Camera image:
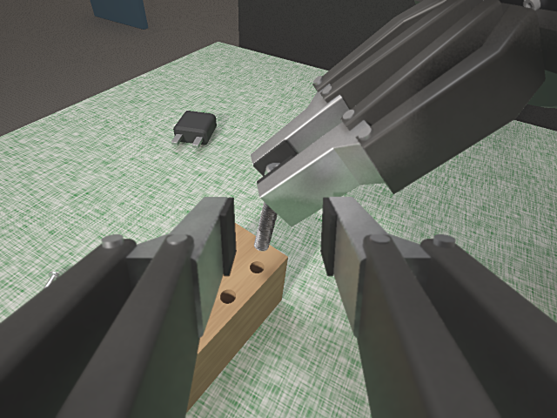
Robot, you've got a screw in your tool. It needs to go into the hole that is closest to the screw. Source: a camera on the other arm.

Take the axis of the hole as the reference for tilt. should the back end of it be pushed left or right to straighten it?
left
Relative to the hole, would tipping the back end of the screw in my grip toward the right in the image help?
No
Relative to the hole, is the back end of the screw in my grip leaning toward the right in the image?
Yes
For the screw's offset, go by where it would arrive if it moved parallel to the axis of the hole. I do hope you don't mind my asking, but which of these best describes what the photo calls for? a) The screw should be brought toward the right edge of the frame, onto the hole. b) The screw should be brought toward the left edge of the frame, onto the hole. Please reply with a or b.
b
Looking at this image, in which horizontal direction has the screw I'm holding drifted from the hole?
To the right.
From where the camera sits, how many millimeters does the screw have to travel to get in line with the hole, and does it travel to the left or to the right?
1.8 mm, to the left
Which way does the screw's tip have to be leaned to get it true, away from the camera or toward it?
Away
